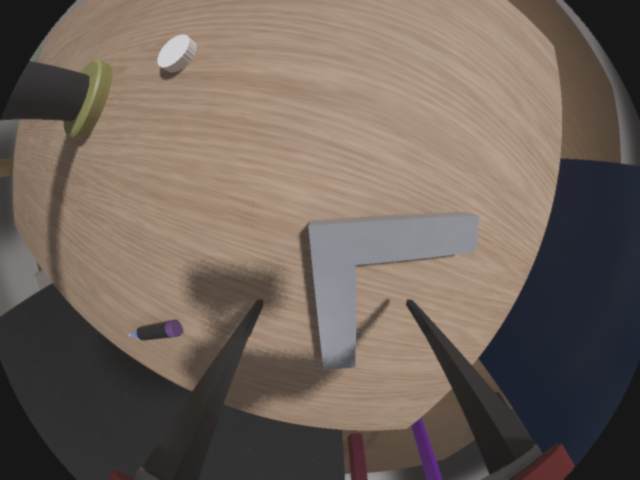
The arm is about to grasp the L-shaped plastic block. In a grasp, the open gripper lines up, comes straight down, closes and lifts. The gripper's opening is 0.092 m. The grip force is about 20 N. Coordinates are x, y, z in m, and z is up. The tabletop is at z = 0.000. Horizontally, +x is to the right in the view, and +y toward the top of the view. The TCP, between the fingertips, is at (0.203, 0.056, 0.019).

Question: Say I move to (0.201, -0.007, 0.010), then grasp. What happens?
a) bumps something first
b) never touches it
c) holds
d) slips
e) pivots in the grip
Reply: c

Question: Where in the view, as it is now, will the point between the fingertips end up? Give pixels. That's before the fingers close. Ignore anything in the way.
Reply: (330, 360)

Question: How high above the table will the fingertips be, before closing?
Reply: 0.010 m

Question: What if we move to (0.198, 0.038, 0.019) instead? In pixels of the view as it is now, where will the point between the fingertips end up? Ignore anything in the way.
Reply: (327, 326)

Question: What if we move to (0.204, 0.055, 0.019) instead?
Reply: (338, 304)
